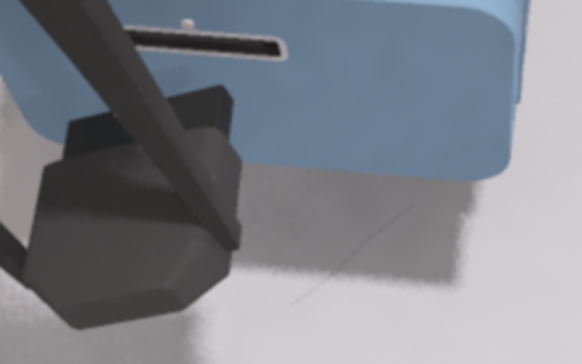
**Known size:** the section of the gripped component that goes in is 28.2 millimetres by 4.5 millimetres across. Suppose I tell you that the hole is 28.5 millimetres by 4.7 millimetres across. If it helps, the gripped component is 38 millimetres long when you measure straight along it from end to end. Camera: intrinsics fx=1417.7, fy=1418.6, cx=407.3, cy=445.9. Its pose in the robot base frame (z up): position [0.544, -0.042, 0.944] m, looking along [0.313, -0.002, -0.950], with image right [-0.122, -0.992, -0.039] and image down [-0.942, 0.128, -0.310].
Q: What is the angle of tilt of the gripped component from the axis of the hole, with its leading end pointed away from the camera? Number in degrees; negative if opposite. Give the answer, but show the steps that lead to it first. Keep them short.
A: If it were straight, the gripped component would be seen about 61° from end-on
It's seen about 50° from end-on
Its tail end leans 61 - 50 = 11° nearer to the camera, so its leading end points further from the camera
So: 11

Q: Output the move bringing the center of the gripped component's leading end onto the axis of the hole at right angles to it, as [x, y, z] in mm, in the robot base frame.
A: [-1.2, -5.1, 1.2]

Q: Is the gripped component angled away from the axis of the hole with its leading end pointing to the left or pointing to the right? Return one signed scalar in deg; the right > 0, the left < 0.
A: -2

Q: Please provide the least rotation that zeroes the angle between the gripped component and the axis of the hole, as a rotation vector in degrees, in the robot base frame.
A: [-2, -10, -5]

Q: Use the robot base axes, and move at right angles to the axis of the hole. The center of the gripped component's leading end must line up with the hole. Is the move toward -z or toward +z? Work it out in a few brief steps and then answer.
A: Move to the right ≈ 4.7 mm, along [-0.23, -0.93, -0.29]
Move further from the camera ≈ -2.7 mm, along [0.07, 0.28, -0.96]
z: 4.7 × -0.29 + -2.7 × -0.96 = 1.2 mm
So: +z

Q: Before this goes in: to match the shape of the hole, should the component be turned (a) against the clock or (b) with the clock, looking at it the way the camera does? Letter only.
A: b

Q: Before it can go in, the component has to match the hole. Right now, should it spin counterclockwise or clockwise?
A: clockwise

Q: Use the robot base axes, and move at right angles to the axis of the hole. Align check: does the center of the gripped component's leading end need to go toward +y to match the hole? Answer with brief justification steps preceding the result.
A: Move to the right ≈ 4.7 mm, along [-0.23, -0.93, -0.29]
Move further from the camera ≈ -2.7 mm, along [0.07, 0.28, -0.96]
y: 4.7 × -0.93 + -2.7 × 0.28 = -5.1 mm
So: no

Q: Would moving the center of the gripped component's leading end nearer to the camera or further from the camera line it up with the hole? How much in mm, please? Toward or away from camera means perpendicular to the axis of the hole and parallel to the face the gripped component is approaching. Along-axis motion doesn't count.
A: 2.7 mm nearer

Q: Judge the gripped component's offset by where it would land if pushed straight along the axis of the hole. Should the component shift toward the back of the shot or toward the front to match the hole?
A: Toward the front
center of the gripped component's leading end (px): [150, 110]
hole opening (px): [193, 42]
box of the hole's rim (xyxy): [104, 27, 282, 57]
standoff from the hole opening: 12.4 mm
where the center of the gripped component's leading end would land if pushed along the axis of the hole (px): [163, 44]
